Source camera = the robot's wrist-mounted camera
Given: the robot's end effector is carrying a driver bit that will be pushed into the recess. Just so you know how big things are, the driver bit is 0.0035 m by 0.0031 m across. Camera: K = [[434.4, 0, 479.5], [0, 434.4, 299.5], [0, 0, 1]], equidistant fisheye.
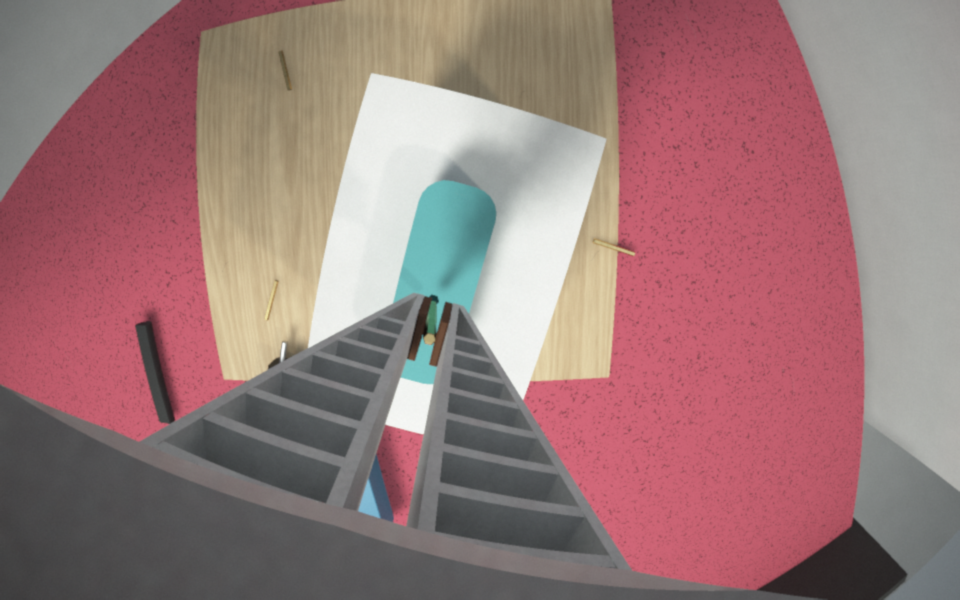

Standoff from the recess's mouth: 6.7 mm

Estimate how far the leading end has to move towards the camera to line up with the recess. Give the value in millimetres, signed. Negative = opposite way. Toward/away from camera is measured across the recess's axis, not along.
-0.1
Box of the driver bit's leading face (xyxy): [426, 300, 437, 310]

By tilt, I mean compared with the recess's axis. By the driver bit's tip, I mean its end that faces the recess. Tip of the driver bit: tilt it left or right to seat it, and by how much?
Right by 4°
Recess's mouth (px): (433, 300)
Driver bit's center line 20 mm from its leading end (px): (430, 325)
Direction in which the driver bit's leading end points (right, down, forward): [-0.09, -0.26, 0.96]
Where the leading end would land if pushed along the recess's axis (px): (433, 300)
